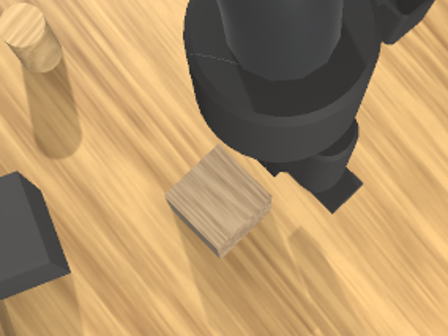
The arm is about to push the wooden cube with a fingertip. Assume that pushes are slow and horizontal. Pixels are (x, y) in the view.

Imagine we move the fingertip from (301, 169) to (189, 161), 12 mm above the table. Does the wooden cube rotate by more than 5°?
Yes.
